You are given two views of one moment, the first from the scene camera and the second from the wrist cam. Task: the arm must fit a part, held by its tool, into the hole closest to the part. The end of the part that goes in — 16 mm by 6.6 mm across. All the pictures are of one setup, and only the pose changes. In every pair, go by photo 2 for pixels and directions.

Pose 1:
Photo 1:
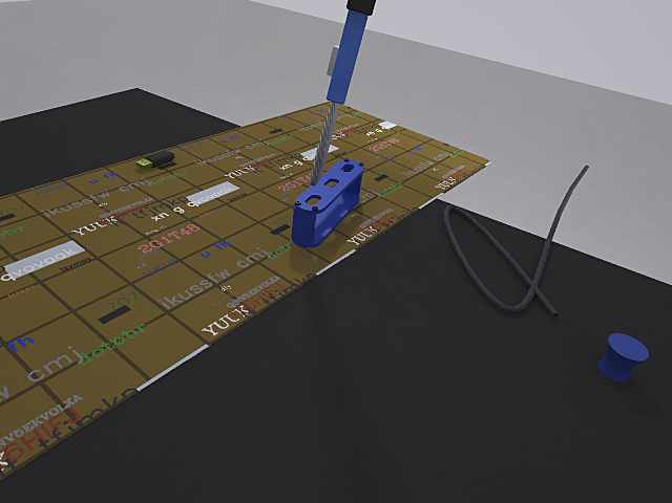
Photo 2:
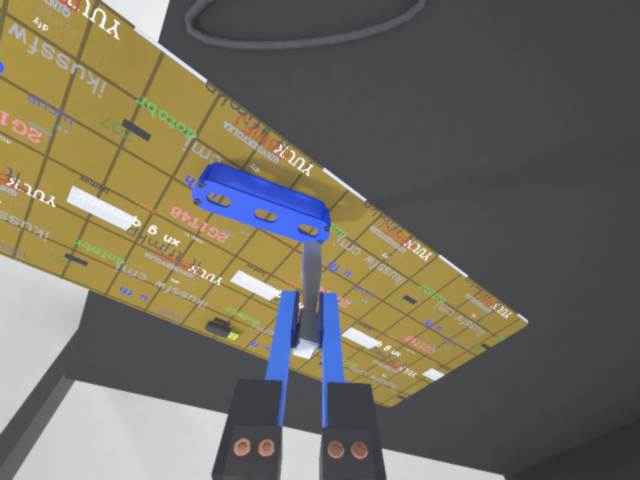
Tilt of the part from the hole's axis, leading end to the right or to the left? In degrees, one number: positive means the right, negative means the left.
3

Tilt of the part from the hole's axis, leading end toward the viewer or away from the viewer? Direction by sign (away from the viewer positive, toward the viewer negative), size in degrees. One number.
8

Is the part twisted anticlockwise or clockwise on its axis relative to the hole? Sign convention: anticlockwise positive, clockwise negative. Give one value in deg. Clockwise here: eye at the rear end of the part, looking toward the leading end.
3

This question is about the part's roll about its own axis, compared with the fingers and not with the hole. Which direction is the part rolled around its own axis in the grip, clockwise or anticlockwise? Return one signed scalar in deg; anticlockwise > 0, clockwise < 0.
-17
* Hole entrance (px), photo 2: (308, 230)
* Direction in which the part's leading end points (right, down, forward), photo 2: [-0.01, -0.45, 0.89]

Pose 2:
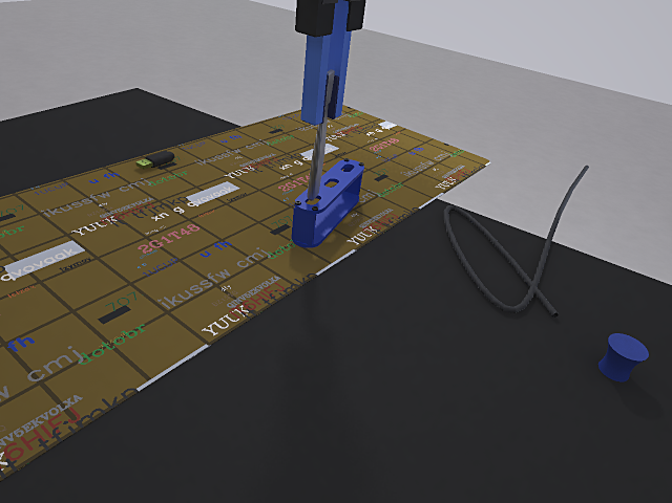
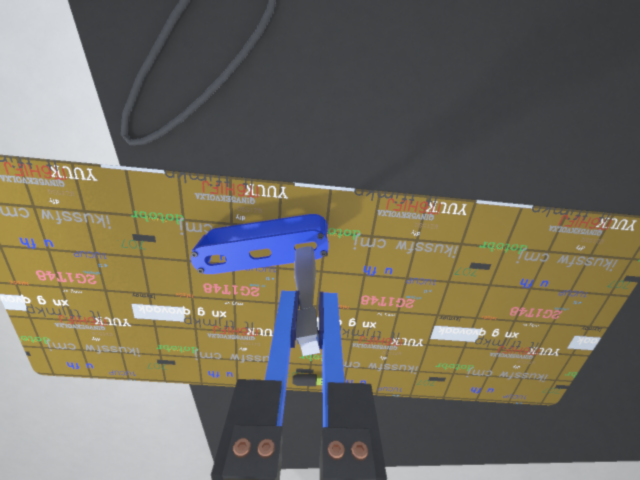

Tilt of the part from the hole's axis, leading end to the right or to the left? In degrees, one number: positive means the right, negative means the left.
-3

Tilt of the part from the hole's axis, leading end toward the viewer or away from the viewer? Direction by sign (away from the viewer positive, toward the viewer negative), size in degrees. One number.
4

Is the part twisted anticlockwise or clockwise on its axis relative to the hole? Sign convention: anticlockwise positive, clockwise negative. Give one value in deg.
1

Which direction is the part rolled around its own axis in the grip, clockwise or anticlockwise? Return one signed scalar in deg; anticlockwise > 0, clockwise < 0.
13
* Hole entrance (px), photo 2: (305, 247)
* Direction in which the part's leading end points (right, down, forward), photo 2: [-0.07, -0.38, 0.92]

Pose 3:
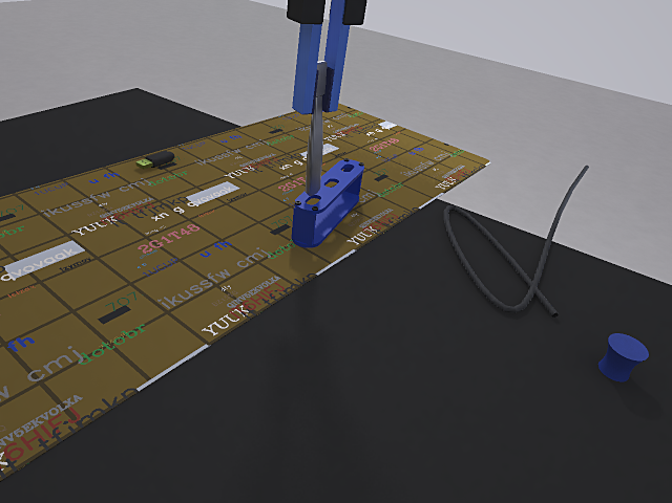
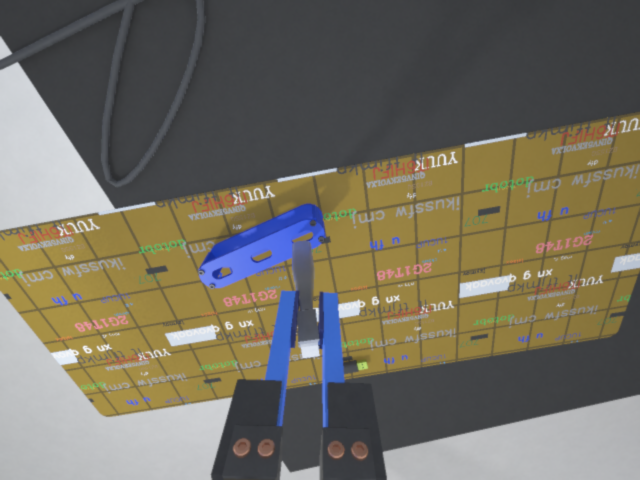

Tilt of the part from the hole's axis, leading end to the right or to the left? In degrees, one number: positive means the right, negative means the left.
-3

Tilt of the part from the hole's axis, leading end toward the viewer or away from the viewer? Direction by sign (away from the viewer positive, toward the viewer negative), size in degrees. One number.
0

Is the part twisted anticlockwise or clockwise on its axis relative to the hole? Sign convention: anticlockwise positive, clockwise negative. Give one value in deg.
-20

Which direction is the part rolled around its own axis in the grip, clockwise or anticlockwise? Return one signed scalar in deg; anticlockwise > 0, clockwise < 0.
8
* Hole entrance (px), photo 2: (302, 237)
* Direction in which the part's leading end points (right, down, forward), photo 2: [-0.10, -0.45, 0.89]

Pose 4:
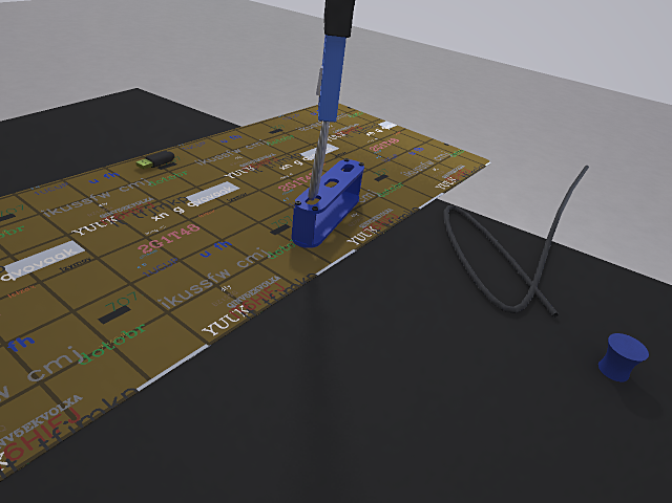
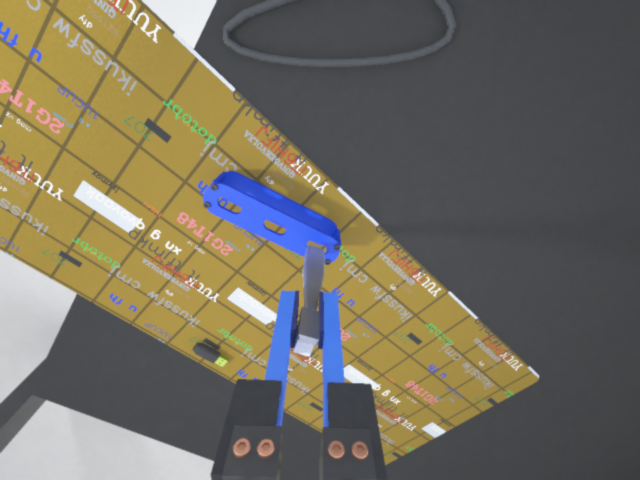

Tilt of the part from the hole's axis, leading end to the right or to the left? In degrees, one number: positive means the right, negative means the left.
1

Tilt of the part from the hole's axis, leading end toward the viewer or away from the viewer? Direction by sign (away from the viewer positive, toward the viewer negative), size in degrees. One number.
4

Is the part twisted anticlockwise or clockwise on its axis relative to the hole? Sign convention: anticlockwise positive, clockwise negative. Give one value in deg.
10

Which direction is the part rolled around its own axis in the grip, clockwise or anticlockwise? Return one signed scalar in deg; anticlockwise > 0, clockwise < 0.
-16
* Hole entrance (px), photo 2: (317, 247)
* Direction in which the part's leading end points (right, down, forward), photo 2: [0.01, -0.39, 0.92]

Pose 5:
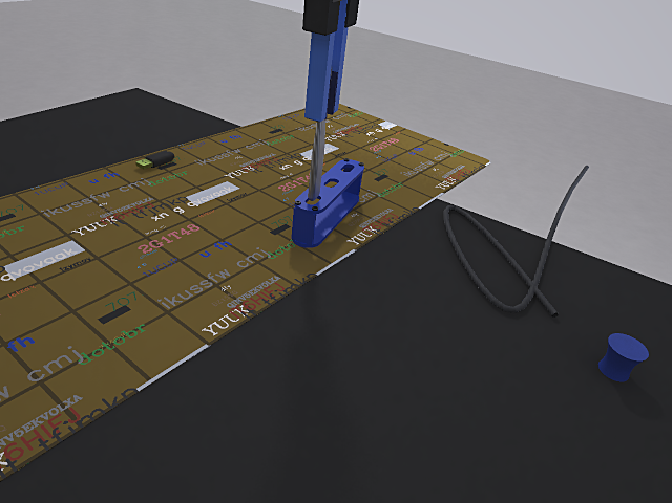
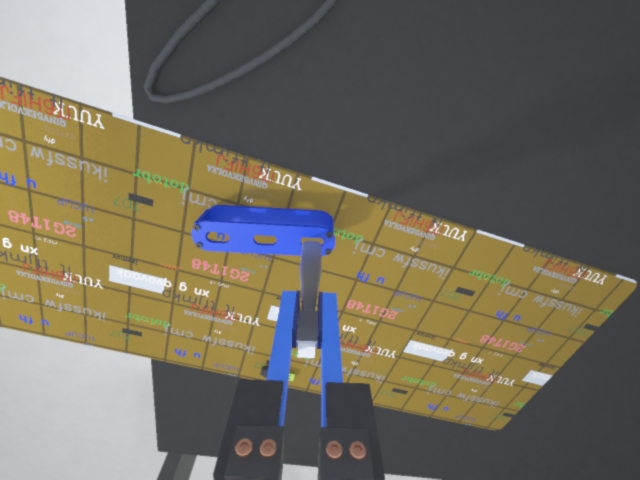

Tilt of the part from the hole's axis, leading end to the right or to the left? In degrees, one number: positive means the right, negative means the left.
0

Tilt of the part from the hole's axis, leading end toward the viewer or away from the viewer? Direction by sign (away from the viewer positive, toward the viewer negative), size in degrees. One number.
0

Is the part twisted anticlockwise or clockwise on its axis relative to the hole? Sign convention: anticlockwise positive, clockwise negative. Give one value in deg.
0

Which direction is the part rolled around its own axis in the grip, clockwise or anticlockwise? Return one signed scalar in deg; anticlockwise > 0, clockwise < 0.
0
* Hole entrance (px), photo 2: (312, 242)
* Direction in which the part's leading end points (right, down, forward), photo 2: [-0.01, -0.45, 0.89]

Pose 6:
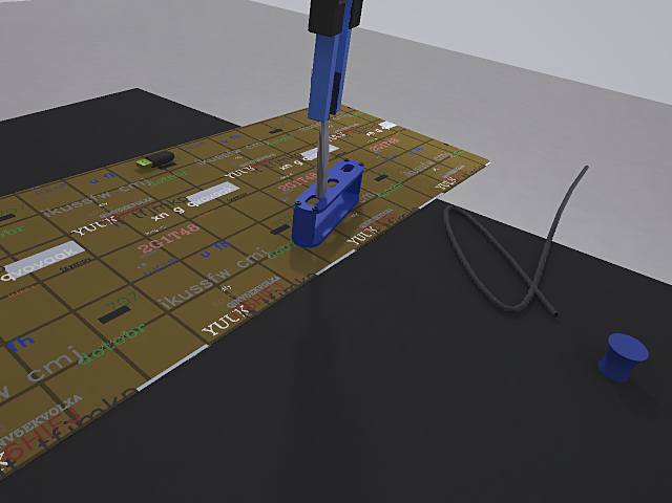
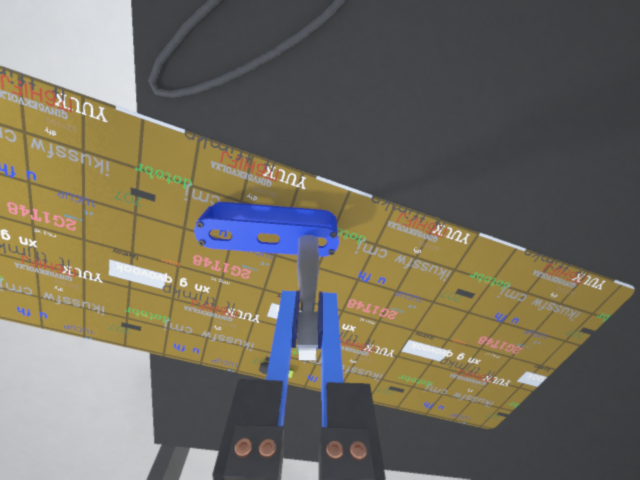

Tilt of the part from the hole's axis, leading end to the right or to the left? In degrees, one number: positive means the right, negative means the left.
-2

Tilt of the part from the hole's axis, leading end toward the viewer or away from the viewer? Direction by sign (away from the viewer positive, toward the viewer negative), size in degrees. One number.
-3

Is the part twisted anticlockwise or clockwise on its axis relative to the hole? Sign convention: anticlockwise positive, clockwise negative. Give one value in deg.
3

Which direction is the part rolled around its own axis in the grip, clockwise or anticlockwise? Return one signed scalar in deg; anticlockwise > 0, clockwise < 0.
1
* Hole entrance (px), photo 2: (315, 242)
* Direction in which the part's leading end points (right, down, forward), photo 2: [-0.04, -0.52, 0.85]
